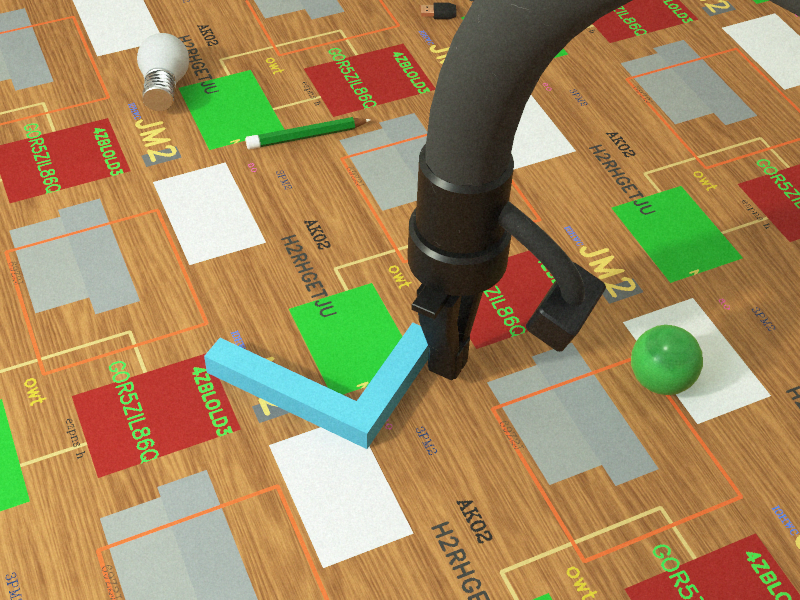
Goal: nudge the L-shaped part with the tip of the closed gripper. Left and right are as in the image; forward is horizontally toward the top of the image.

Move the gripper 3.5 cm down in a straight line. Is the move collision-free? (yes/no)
no
